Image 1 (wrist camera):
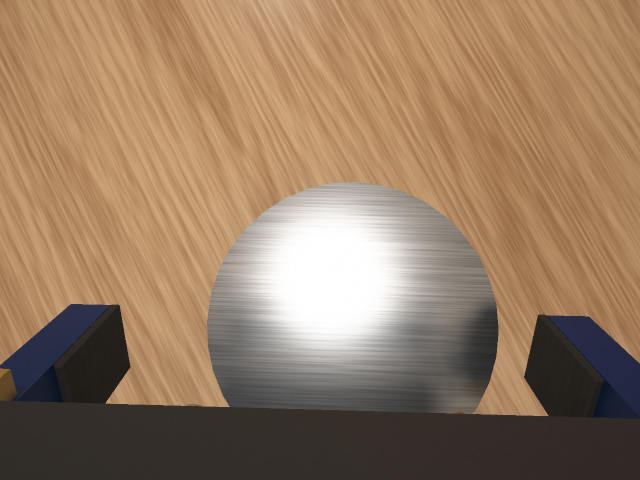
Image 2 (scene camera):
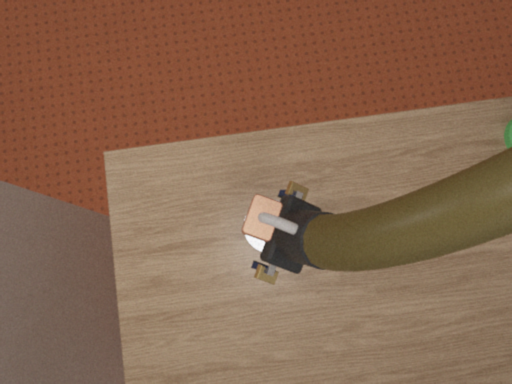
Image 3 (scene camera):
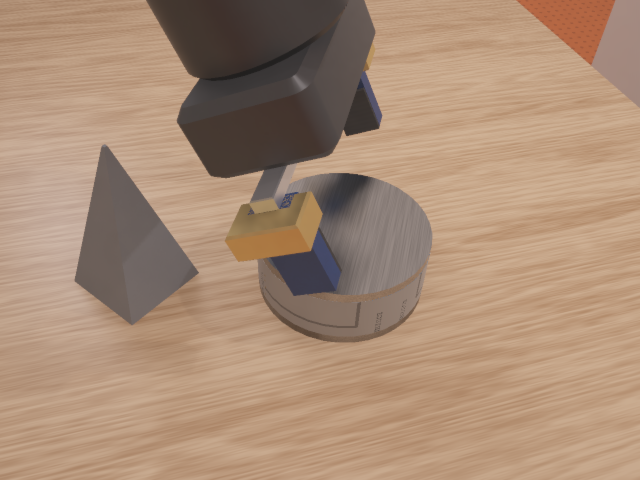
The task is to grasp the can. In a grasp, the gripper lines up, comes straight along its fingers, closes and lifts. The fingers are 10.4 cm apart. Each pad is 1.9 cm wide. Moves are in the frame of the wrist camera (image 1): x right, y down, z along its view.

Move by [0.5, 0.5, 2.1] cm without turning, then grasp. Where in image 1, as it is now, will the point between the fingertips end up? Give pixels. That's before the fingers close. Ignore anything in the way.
[341, 341]

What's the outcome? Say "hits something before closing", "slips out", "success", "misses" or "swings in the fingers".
success
